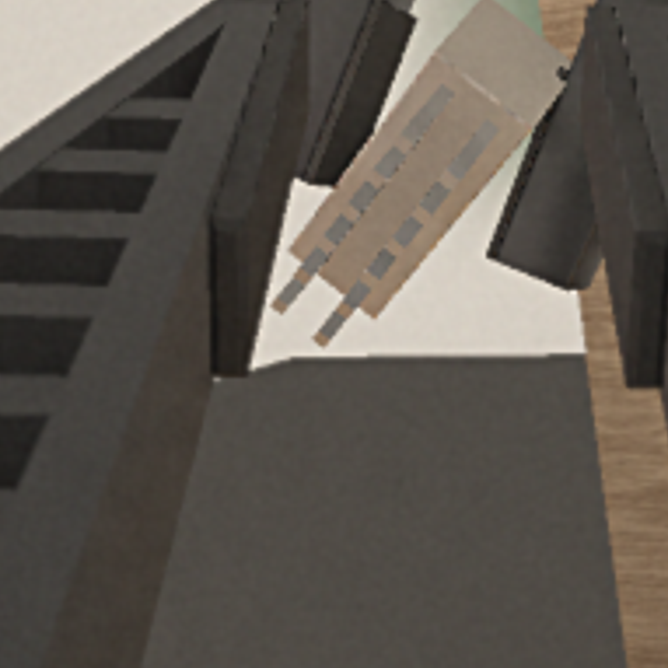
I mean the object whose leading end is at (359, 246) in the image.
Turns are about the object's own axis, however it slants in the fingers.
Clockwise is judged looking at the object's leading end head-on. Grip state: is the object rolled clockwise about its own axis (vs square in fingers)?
yes
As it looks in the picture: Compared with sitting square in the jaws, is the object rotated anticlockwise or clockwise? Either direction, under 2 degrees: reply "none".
clockwise
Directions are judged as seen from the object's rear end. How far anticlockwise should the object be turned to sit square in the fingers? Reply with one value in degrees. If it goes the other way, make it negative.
-21
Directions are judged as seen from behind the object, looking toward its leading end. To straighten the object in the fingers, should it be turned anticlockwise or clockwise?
clockwise
